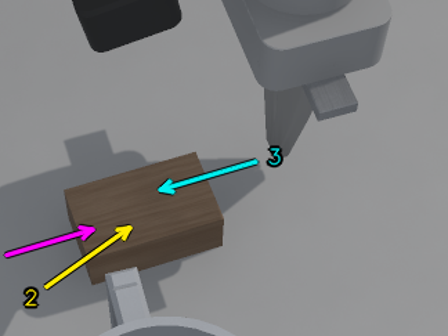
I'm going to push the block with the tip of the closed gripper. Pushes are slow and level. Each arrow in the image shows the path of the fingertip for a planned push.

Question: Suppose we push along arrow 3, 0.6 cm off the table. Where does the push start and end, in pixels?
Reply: From (255, 161) to (160, 189)

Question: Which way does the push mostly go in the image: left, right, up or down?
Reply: left

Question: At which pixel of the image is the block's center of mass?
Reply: (144, 218)

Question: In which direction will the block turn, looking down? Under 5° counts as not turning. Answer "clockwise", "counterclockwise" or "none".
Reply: counterclockwise
